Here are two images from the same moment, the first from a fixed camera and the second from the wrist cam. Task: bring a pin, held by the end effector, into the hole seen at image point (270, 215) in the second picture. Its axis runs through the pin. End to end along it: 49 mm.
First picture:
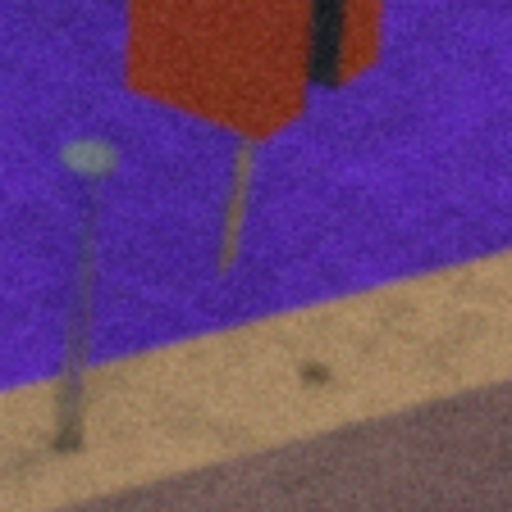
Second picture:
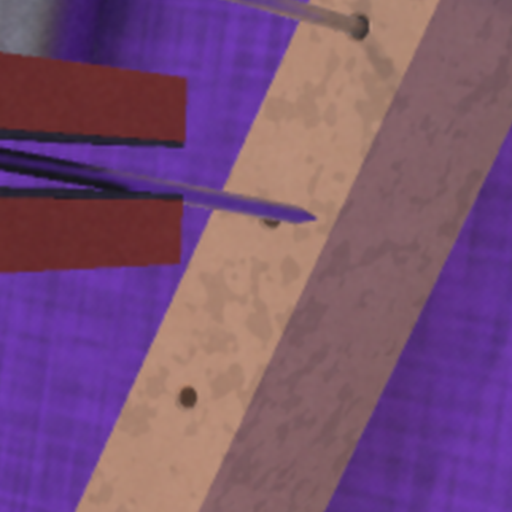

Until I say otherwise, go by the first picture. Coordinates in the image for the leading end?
(221, 278)

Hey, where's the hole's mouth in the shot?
(313, 371)

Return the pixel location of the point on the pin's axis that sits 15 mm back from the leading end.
(241, 163)

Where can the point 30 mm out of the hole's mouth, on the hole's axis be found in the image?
(343, 109)

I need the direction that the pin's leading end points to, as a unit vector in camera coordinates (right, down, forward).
[-0.03, 0.74, 0.68]

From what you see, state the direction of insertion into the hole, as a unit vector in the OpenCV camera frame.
[0.00, 0.82, 0.57]

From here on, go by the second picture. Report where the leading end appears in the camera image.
(316, 218)

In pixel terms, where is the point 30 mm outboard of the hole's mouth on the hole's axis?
(78, 201)

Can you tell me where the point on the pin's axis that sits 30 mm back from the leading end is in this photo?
(98, 177)

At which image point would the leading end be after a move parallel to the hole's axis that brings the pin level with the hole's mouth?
(344, 220)

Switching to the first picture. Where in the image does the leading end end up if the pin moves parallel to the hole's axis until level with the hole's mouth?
(216, 323)

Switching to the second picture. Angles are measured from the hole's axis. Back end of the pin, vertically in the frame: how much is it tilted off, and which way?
4.7°, up

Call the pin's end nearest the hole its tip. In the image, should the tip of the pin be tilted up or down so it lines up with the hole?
up

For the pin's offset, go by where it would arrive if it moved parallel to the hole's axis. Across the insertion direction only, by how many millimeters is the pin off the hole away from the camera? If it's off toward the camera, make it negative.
-11 mm

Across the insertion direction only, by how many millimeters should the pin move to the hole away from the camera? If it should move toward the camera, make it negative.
+11 mm

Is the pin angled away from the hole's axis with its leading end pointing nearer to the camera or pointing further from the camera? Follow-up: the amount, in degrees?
nearer, 6.7 degrees
